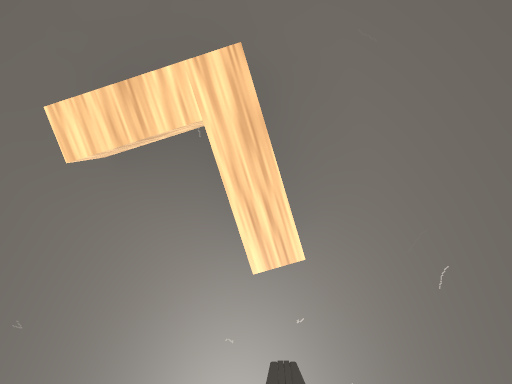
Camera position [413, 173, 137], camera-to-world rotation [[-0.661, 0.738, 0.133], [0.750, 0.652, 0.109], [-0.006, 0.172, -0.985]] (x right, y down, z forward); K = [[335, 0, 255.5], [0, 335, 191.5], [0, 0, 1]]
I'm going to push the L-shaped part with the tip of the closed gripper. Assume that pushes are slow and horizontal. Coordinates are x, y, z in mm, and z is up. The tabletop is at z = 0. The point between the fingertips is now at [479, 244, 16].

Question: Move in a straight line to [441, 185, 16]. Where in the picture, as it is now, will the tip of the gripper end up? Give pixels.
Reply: [233, 213]

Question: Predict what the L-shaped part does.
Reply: It slides along with almost no turn.
